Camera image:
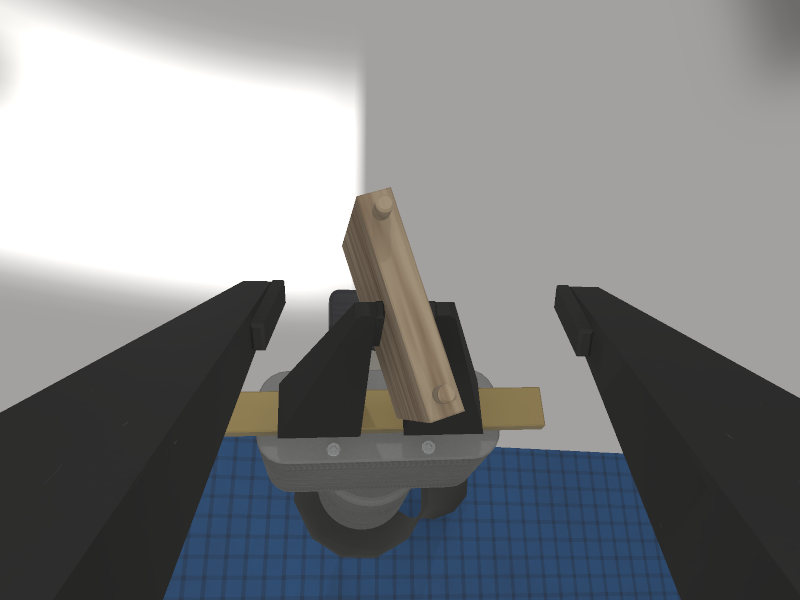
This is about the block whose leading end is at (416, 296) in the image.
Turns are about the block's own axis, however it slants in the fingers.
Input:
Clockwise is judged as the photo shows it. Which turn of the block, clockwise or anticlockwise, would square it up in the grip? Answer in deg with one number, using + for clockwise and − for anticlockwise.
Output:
17
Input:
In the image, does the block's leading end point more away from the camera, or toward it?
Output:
Toward
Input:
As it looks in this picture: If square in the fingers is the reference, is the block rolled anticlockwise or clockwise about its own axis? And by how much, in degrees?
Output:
17° anticlockwise
